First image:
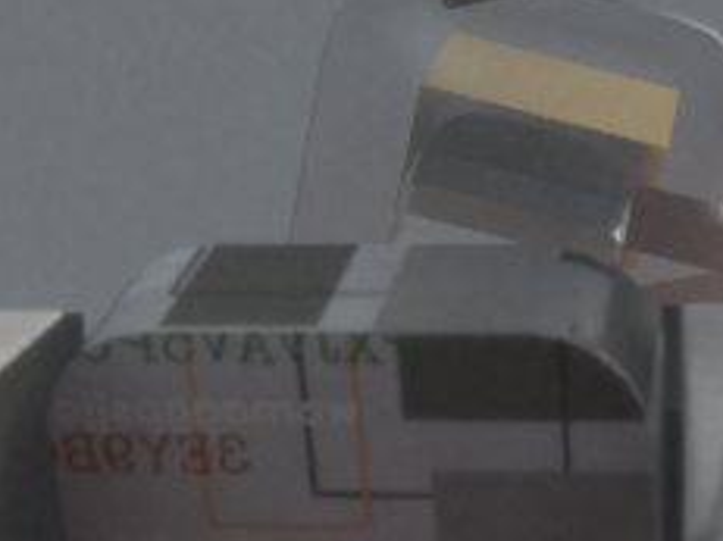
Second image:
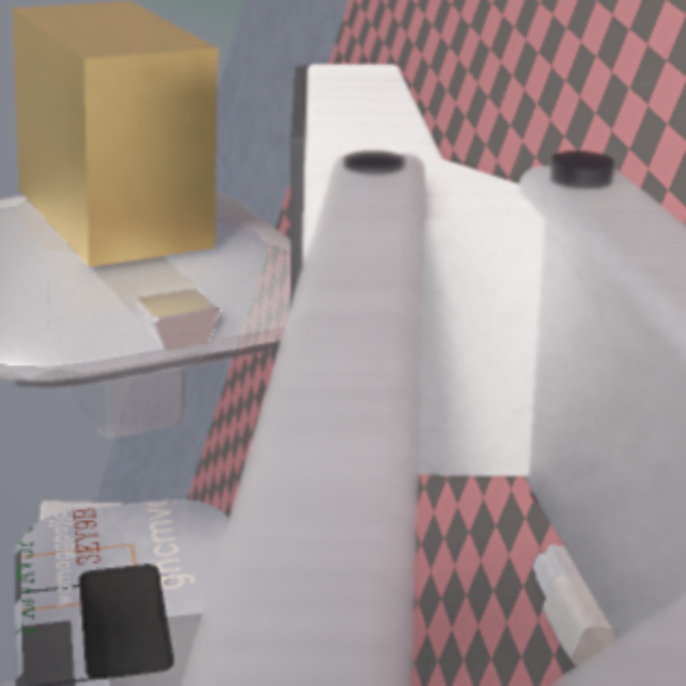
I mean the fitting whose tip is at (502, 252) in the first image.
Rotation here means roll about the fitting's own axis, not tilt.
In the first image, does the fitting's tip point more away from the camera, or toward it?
Toward

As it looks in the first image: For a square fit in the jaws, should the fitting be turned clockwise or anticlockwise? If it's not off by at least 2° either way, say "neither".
Anticlockwise

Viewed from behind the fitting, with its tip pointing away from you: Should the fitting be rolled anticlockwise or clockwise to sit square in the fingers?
Clockwise
